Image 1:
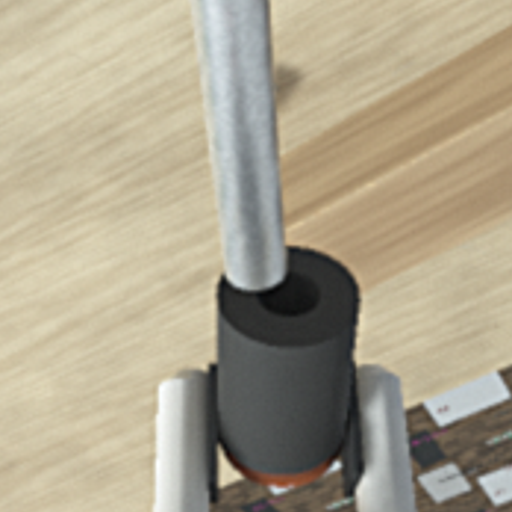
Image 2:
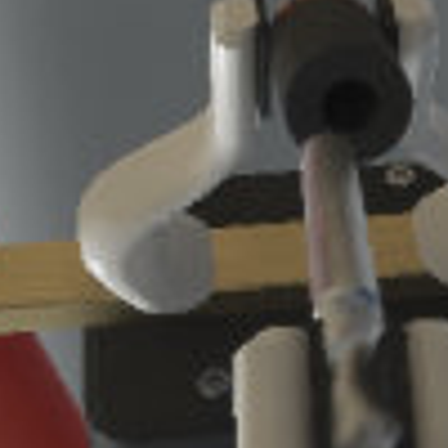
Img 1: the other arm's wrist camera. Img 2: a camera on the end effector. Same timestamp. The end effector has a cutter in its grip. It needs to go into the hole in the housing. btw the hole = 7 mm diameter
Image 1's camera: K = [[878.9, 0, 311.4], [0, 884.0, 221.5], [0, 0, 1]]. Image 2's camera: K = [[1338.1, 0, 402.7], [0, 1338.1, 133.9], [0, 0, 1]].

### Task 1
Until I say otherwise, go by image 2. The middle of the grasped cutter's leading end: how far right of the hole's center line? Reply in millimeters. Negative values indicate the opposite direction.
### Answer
-4.6

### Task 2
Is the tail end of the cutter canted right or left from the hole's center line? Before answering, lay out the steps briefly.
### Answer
Leading end at (326, 155)
50 mm back along its center line: (359, 398)
If it were straight, that would be at (410, 391)
The difference has a component of 50.6 px left
At about 12.4 px/mm, that's 50.6 / 12.4 = 4.1 mm
Its tail end leans asin(4.1 / 50) = 5° that way, so its leading end points right
=> Left

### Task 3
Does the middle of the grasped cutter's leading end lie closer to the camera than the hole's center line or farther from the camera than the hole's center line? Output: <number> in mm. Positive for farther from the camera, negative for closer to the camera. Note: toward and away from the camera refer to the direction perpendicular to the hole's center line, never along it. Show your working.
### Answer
Image 2: leading end at (326, 155), hole at (349, 106)
Image 1: leading end at (256, 272), hole at (288, 293)
Let g be the gap along the axis, d the offset away from image 2's camera, and s the offset to the right in image 2
s ≈ -4.6 mm
In image 2 it looks 4.1 mm out along the axis: 0.38 g + 0.92 d + 0.03 s = 4.1
In image 1 it looks 1.9 mm out along the axis: 0.72 g - 0.63 d + 0.29 s = 1.9
Solving: g = 6.3 mm, d = 2.0 mm
=> 2.0
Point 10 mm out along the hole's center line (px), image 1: (292, 220)
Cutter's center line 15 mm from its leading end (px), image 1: (244, 147)
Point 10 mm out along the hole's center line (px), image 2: (363, 137)
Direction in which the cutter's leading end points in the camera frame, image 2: [-0.10, -0.38, 0.92]
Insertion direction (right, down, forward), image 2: [-0.19, -0.37, 0.91]
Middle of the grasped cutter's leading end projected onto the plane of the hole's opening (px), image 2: (319, 135)
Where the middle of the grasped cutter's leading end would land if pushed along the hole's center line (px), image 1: (255, 317)
